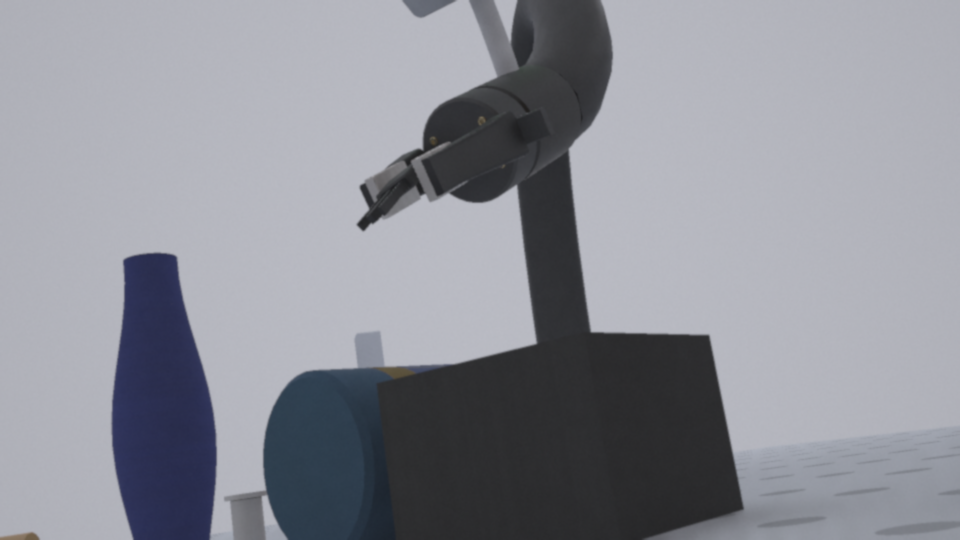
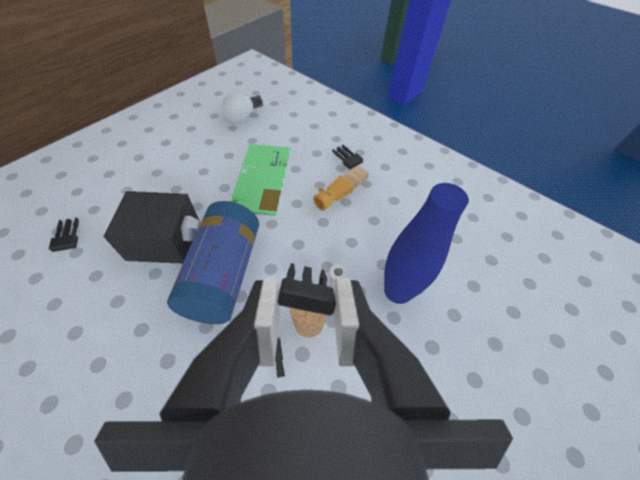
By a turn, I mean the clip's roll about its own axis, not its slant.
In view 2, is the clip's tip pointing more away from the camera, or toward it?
away
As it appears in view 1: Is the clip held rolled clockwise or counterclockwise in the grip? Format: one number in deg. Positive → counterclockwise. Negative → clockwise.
12
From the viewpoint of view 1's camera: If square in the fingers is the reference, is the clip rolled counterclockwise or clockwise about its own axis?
counterclockwise
